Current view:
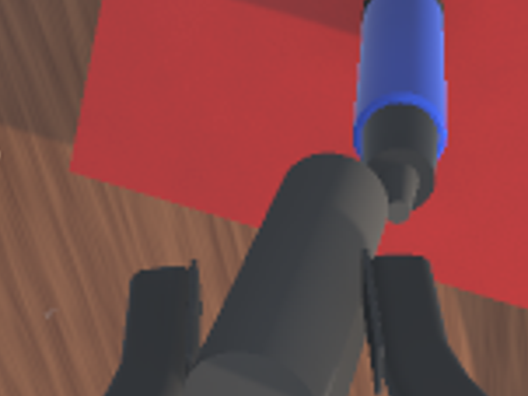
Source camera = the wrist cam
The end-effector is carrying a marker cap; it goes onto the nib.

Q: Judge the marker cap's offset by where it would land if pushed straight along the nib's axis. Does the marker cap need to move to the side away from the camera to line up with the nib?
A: Yes
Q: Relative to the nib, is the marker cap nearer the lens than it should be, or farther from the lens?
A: Nearer
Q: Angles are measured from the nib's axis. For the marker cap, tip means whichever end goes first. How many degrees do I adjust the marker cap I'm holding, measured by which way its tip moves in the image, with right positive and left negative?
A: -9°
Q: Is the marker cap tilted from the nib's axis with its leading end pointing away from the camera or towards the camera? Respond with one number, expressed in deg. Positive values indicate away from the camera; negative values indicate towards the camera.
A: 0
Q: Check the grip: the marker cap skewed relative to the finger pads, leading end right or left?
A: Right
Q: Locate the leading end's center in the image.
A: (333, 202)
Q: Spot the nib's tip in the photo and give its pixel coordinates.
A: (397, 212)
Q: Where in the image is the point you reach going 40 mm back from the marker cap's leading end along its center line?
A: (260, 384)
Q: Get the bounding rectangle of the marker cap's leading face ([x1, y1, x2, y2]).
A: [279, 151, 388, 250]
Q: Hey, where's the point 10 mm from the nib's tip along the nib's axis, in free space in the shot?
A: (396, 252)
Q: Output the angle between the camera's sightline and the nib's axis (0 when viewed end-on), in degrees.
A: 31°
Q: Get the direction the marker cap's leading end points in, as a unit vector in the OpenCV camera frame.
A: [0.24, -0.64, 0.73]
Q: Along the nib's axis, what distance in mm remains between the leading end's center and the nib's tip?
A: 4.0 mm
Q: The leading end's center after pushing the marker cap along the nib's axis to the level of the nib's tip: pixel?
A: (335, 187)
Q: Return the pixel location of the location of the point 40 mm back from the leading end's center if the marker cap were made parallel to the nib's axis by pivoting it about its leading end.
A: (313, 390)
